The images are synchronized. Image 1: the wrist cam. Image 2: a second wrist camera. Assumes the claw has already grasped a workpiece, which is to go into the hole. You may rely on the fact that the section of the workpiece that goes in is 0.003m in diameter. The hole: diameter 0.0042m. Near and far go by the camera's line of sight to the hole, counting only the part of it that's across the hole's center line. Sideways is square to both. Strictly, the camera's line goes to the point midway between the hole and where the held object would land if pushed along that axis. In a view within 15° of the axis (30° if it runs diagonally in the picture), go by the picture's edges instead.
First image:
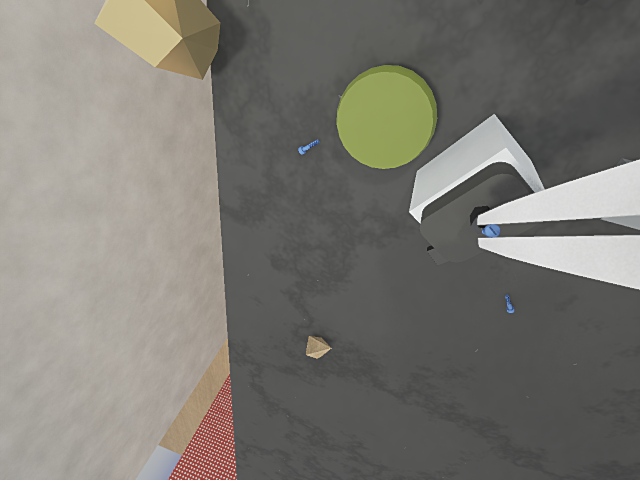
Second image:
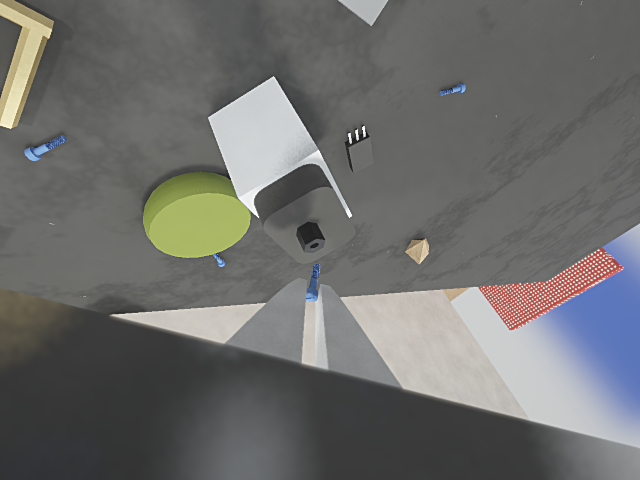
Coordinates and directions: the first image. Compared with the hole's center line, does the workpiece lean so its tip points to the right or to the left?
left

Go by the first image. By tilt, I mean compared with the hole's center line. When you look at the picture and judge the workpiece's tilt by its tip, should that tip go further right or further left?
The tip should go further right.

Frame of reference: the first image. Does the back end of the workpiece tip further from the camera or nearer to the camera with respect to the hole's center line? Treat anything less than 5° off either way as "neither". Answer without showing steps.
nearer

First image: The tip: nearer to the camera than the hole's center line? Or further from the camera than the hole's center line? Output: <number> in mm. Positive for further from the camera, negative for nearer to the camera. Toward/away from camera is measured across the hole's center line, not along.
-3.1

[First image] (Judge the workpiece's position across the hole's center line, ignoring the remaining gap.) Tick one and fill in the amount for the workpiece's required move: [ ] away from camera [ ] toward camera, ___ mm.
Away from camera, 3.1 mm
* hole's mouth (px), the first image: x=483, y=225
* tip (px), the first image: x=485, y=231
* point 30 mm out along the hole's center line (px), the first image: x=488, y=263
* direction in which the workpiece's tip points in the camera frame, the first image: [0.29, -0.02, 0.96]
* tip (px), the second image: x=317, y=265
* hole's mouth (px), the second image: x=314, y=246
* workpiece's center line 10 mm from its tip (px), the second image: x=313, y=283
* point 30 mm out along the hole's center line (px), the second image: x=343, y=304
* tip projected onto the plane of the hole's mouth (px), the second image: x=308, y=247
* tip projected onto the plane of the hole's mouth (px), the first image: x=483, y=219

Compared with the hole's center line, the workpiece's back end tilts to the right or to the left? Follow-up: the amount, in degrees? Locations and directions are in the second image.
27° left

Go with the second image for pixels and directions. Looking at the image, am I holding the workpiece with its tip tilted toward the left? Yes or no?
No
